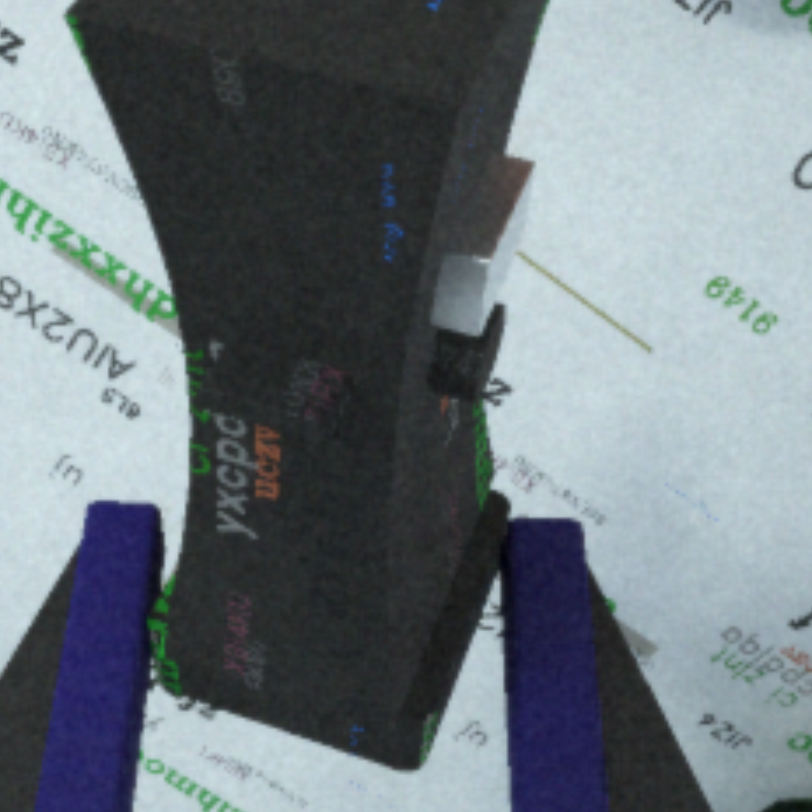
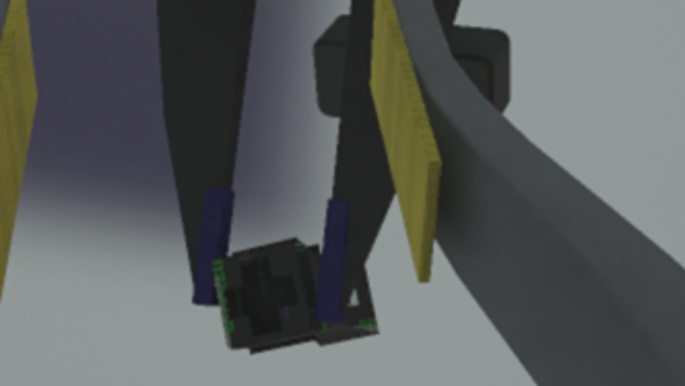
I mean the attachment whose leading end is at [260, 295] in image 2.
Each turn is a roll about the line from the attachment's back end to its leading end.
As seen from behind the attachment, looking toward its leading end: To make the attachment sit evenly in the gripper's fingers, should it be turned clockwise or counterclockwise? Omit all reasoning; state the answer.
counterclockwise
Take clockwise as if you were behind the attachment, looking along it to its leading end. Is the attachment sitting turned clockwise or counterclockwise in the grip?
clockwise
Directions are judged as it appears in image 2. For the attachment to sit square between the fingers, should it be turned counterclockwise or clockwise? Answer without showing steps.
clockwise
